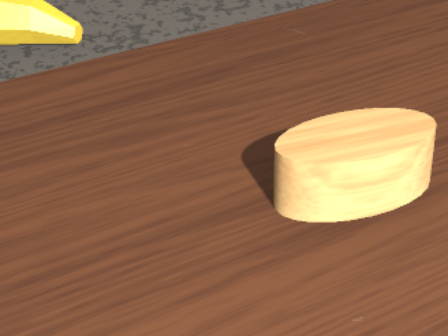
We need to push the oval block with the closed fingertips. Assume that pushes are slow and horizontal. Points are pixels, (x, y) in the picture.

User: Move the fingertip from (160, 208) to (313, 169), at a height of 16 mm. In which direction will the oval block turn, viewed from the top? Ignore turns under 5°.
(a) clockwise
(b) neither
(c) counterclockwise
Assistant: b
